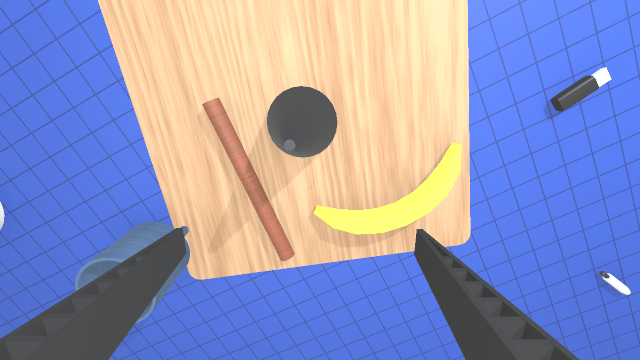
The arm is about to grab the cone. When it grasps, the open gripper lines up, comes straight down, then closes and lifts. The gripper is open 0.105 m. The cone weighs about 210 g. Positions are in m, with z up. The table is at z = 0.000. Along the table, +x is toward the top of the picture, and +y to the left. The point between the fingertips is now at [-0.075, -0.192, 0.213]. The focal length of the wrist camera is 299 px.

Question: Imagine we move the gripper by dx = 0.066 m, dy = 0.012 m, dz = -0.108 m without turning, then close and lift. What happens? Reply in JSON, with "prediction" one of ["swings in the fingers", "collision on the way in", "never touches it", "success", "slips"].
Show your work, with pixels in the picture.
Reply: Open fingertips: [220, 88] and [363, 88]
Their height above the table: 0.105 m
Way in: clear.
Between the pads: nothing. They close 0.019 m to the side of it.
Answer: {"prediction": "never touches it"}

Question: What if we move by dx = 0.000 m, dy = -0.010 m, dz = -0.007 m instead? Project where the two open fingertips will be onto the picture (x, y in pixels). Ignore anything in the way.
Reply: [211, 233] and [431, 235]

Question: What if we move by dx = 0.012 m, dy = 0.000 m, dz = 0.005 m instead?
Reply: [175, 220] and [421, 222]

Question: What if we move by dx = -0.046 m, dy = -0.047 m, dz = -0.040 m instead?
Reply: [296, 275] and [464, 276]

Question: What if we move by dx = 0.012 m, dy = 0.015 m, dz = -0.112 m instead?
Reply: [224, 158] and [355, 158]

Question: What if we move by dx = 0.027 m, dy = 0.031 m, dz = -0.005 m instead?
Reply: [111, 180] and [347, 181]

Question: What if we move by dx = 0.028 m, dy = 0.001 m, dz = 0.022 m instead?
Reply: [145, 199] and [438, 201]

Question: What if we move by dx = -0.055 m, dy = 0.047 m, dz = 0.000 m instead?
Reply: [106, 336] and [311, 337]

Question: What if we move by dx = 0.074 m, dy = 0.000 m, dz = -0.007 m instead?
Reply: [167, 67] and [427, 68]
